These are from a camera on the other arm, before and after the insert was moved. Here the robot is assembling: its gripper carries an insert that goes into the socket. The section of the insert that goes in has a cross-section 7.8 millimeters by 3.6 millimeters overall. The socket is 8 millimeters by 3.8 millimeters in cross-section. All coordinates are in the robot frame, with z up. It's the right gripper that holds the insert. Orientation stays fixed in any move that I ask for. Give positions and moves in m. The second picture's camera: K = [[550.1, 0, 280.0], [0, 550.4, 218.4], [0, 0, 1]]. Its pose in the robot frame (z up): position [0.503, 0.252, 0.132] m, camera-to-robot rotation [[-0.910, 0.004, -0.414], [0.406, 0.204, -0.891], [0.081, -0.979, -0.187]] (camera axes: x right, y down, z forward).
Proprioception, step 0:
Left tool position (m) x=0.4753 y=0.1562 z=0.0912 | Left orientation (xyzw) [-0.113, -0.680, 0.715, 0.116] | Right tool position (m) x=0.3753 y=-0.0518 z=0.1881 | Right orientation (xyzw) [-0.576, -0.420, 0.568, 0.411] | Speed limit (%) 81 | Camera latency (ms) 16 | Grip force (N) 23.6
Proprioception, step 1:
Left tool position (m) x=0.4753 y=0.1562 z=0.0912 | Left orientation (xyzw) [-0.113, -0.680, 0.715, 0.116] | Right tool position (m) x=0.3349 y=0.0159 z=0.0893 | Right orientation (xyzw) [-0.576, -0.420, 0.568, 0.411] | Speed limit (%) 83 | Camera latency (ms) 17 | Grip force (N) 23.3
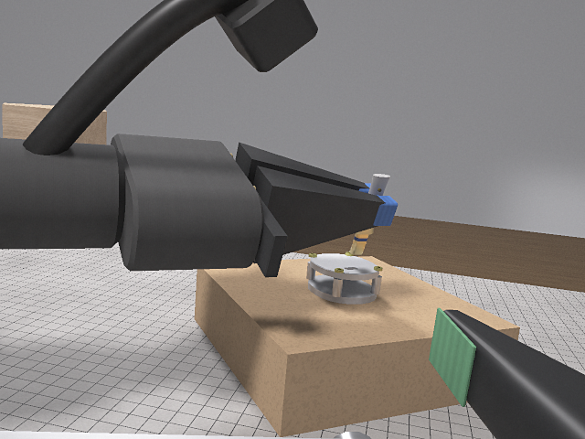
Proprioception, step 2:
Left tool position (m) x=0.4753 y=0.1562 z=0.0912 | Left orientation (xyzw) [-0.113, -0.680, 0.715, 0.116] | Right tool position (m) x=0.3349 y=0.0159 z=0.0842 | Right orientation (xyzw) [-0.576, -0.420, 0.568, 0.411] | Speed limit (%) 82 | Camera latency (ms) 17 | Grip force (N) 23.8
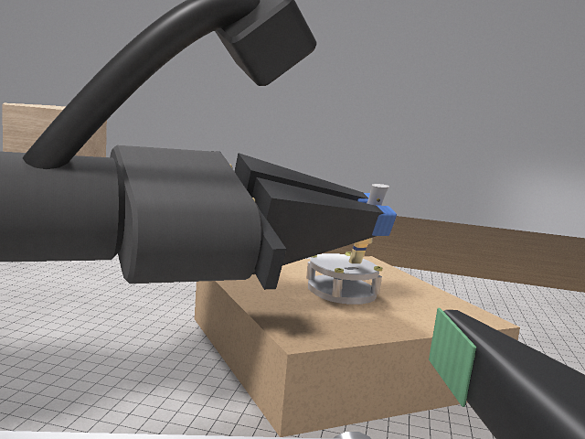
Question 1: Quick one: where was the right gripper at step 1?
x=0.3349 y=0.0159 z=0.0893

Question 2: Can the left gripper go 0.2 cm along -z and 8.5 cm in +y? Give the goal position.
x=0.4753 y=0.2412 z=0.0892
